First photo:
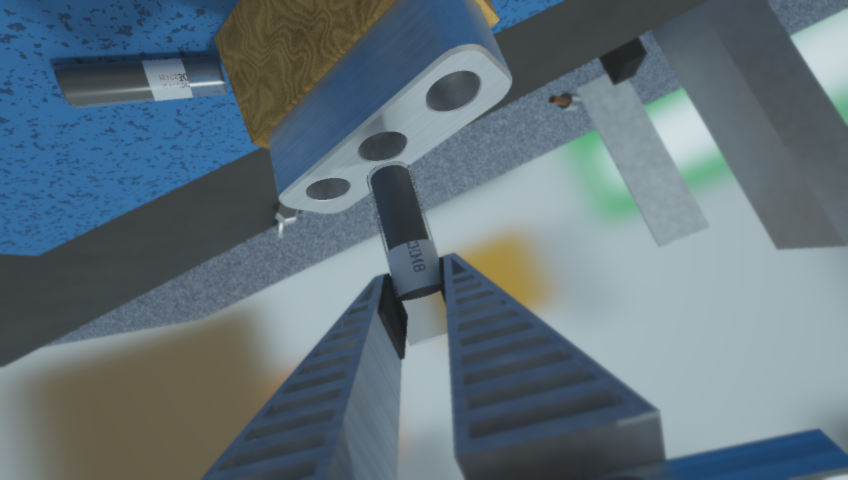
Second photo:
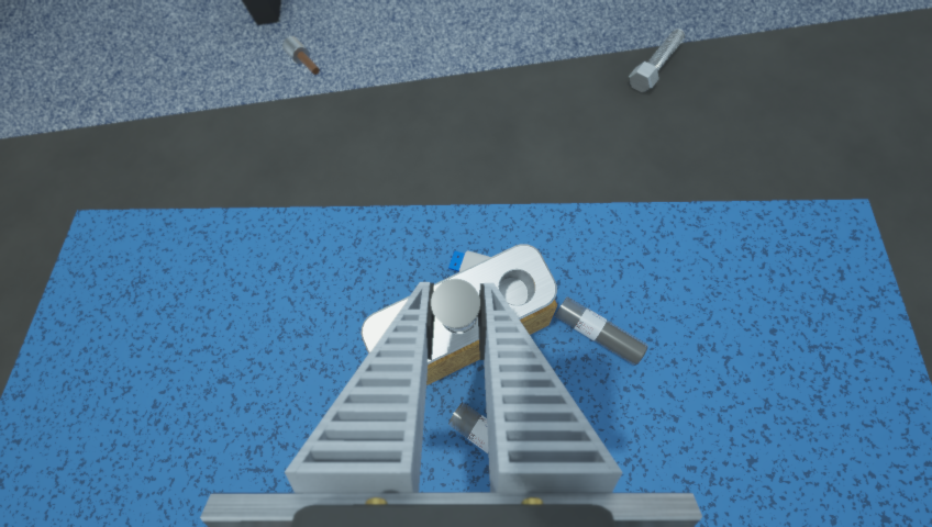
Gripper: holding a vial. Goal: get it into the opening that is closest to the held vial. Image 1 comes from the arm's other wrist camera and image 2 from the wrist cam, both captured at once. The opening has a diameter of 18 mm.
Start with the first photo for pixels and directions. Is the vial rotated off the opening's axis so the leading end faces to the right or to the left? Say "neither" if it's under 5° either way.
neither

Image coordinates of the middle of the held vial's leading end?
(388, 173)

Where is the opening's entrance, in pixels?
(383, 148)

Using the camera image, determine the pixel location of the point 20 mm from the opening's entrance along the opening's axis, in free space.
(397, 196)

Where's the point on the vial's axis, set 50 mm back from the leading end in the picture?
(427, 309)

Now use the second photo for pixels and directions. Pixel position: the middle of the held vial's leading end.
(459, 314)

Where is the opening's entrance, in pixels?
(458, 315)

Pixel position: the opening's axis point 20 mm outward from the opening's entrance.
(457, 312)

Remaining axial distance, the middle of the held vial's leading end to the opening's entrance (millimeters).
11 mm

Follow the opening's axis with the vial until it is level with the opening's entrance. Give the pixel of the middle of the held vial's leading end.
(460, 316)

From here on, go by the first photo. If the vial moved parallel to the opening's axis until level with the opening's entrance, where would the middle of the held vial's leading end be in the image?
(381, 147)
